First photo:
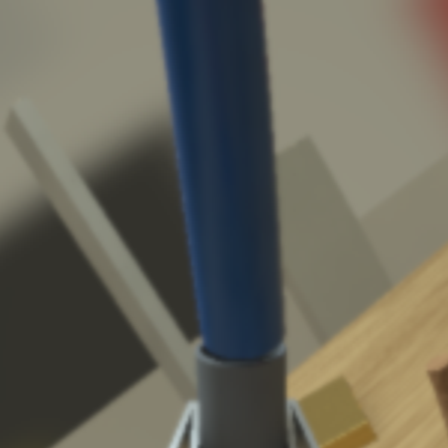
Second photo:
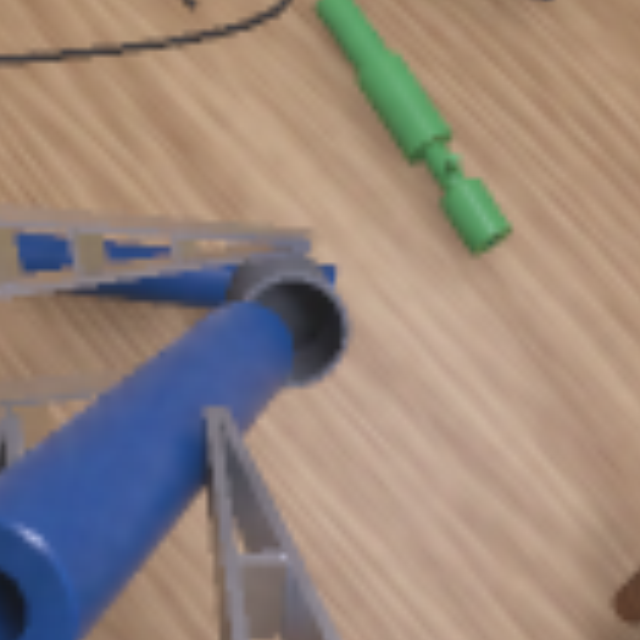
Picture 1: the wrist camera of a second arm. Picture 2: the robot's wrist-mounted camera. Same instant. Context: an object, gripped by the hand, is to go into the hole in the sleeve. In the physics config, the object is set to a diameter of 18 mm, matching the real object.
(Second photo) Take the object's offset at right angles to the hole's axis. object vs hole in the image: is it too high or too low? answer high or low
low
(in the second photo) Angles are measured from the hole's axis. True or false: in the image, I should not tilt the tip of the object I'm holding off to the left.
False
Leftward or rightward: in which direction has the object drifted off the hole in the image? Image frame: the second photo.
Leftward
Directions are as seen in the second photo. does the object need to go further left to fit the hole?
no
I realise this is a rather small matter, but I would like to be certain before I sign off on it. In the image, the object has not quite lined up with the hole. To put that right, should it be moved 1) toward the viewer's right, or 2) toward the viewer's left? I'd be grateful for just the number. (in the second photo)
1
